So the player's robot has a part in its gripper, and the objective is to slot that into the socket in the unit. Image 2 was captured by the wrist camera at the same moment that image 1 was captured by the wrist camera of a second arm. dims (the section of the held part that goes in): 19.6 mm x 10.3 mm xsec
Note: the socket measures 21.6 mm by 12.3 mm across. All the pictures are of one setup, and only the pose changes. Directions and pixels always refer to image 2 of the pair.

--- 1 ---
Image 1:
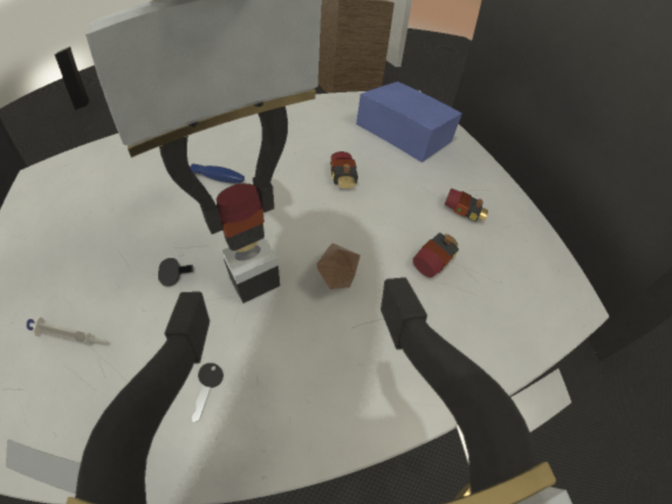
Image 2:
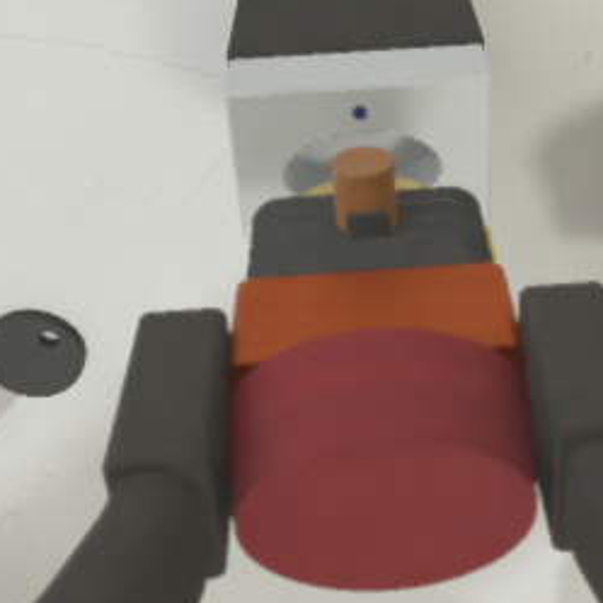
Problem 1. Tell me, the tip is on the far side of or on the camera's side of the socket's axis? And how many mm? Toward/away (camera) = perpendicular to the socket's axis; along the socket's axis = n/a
0.0 mm
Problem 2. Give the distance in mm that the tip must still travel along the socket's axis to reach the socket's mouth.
9.4 mm

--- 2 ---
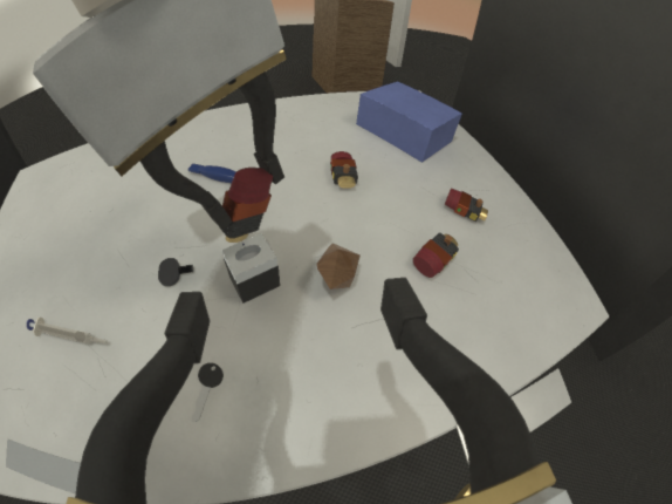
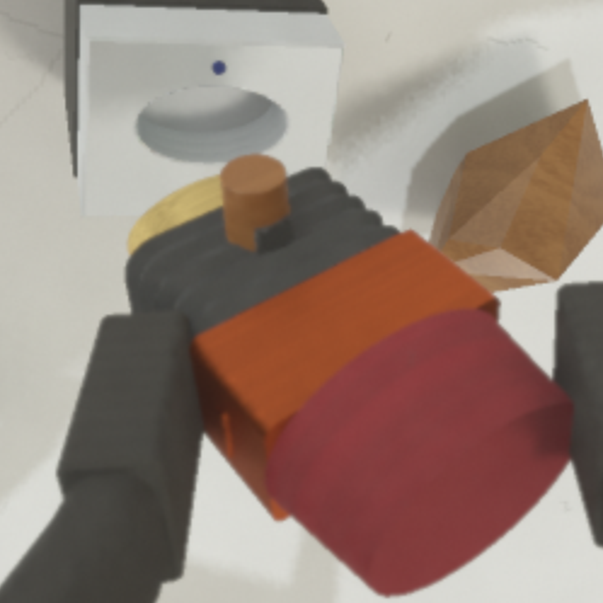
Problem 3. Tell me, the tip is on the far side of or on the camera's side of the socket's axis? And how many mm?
1.8 mm to the camera's side
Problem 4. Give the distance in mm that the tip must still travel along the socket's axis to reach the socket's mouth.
22.9 mm

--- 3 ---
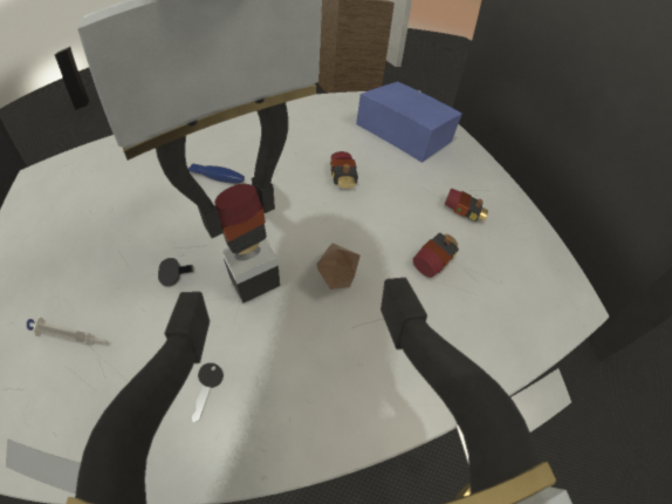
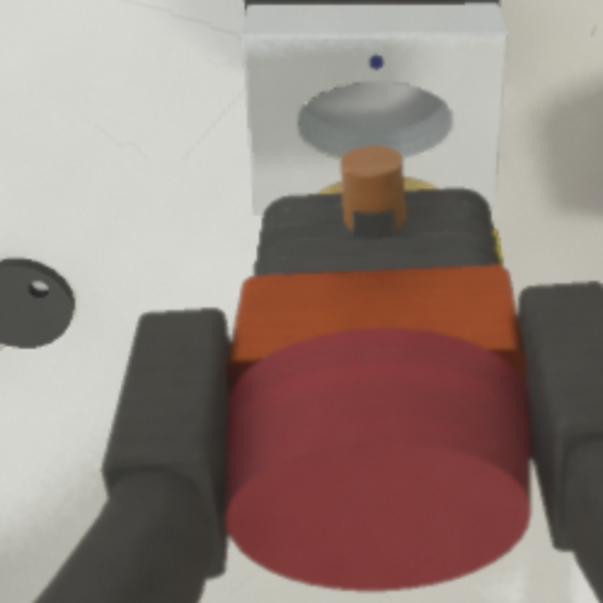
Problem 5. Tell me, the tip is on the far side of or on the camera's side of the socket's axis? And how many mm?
5.4 mm to the far side
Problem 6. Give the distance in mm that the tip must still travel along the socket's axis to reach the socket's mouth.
13.6 mm
